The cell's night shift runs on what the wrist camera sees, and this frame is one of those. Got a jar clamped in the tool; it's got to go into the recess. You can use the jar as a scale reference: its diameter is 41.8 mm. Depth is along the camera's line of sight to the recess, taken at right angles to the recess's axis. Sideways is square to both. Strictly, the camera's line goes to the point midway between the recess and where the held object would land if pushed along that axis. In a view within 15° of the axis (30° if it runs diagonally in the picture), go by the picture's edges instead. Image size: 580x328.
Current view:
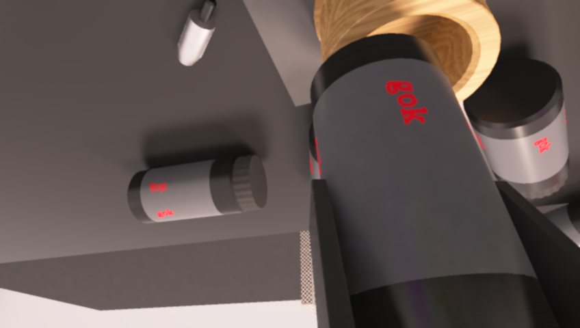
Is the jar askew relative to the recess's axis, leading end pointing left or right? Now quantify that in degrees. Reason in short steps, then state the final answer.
Leading end at (372, 83)
50 mm back along its center line: (410, 224)
If it were straight, that would be at (397, 225)
The difference has a component of 11.7 px right
At about 4.16 px/mm, that's 11.7 / 4.16 = 2.8 mm
Its tail end leans asin(2.8 / 50) = 3° that way, so its leading end points left
=> Left, 3°

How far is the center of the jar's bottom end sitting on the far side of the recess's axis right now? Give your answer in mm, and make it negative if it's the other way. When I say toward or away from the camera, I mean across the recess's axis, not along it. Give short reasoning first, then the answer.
Leading end at (372, 83), recess at (406, 73)
Gap along the axis ≈ 13.1 mm
Pushed straight in, it lands at (367, 57)
Its miss has a component of 27.3 px towards the camera
Scale that way ≈ 2.05 px/mm
Offset = 27.3 / 2.05 = 13.3 mm
=> -13.3

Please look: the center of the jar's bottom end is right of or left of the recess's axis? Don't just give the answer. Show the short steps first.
Leading end at (372, 83), recess at (406, 73)
Gap along the axis ≈ 13.1 mm
Pushed straight in, it lands at (367, 57)
Its miss has a component of 34.8 px left
Scale that way ≈ 2.94 px/mm
Offset = 34.8 / 2.94 = 11.8 mm
=> Left

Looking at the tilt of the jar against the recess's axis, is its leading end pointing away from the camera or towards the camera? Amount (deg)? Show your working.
If it were straight, the jar would be seen about 45° from end-on
It's seen about 47° from end-on
Its tail end leans 47 - 45 = 2° away from the camera, so its leading end points towards the camera
=> Towards, 2°

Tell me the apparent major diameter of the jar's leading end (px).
120 px

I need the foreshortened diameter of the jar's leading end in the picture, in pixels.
80 px

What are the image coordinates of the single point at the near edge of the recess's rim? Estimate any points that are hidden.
(398, 23)

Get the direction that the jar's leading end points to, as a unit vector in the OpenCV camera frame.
[-0.06, -0.84, 0.54]

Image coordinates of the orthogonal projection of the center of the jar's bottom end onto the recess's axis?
(413, 99)
